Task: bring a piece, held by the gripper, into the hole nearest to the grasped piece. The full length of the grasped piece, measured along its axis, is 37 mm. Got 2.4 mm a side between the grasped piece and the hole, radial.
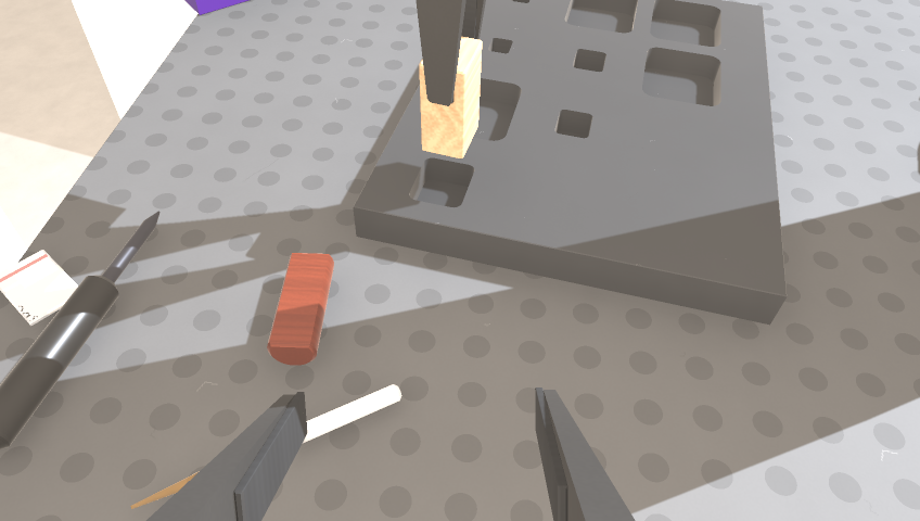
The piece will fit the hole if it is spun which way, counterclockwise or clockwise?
counterclockwise

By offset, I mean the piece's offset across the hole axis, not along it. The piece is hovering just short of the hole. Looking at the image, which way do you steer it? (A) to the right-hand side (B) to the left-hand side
B

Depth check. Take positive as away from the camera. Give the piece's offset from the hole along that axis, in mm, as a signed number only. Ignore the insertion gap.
+4.6

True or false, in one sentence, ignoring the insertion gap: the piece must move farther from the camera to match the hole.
False, it must not move farther from the camera.
